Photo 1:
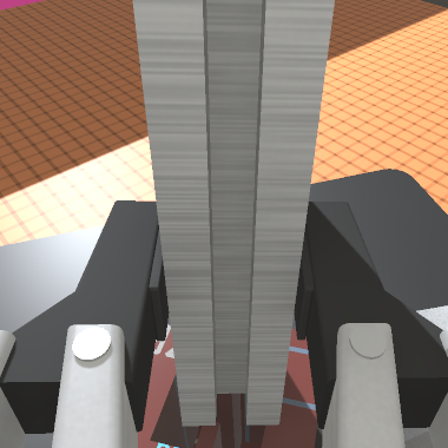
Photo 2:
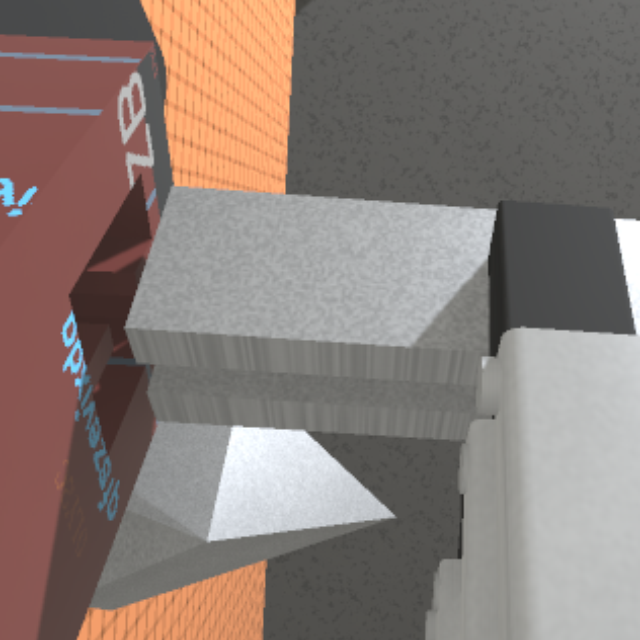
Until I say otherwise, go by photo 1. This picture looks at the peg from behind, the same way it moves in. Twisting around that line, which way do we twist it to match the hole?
Clockwise.

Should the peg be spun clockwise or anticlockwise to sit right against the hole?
clockwise

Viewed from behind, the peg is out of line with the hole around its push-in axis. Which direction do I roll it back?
Clockwise

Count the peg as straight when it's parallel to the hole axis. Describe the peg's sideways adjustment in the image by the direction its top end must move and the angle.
Left, 2°

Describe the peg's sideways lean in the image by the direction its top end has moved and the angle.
Right, 2°

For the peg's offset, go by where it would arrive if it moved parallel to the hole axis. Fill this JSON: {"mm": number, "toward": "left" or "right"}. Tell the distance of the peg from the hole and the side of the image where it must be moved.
{"mm": 3.4, "toward": "left"}

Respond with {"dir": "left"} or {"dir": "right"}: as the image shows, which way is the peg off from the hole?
{"dir": "right"}

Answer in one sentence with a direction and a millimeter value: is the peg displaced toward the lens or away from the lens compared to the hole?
It is displaced 2.9 mm away from the lens.
